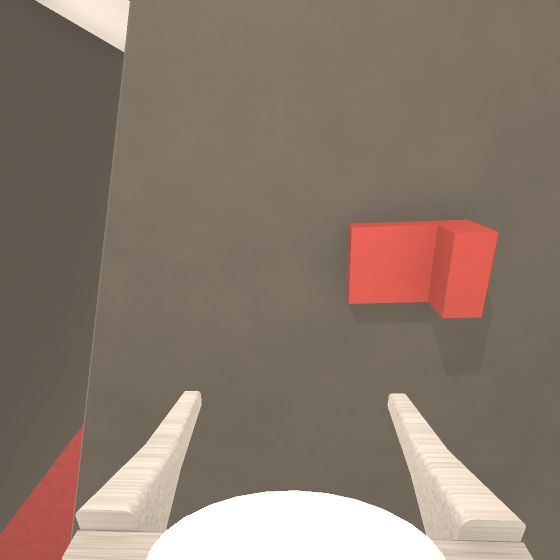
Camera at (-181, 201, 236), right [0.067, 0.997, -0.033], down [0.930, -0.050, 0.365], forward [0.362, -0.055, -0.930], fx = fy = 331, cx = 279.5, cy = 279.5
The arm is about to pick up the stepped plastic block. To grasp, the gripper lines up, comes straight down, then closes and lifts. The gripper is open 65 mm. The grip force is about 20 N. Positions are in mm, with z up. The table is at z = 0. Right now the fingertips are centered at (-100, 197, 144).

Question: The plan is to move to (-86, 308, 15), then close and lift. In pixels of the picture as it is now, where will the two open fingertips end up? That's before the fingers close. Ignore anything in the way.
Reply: (403, 283) and (497, 283)

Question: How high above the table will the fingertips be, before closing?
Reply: 15 mm

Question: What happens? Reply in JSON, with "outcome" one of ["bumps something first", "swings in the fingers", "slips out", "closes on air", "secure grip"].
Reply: {"outcome": "secure grip"}
